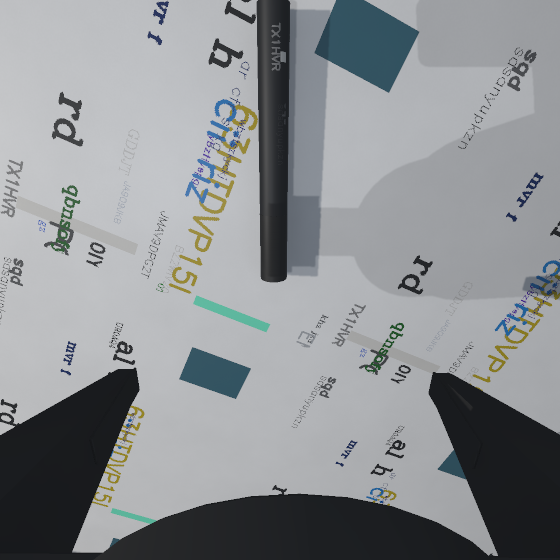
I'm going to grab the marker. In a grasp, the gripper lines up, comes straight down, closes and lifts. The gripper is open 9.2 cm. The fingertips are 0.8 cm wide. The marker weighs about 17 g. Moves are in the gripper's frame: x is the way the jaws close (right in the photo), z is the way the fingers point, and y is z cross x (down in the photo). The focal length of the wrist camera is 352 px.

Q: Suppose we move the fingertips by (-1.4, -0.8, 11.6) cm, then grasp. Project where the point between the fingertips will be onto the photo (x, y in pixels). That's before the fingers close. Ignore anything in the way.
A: (259, 248)

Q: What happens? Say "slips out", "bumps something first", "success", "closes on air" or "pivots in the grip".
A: success

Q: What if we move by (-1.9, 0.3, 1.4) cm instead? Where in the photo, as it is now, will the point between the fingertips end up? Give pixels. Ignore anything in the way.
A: (230, 360)

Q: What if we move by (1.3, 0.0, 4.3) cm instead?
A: (314, 317)

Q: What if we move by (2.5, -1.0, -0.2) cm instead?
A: (368, 356)

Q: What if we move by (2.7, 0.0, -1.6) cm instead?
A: (383, 419)
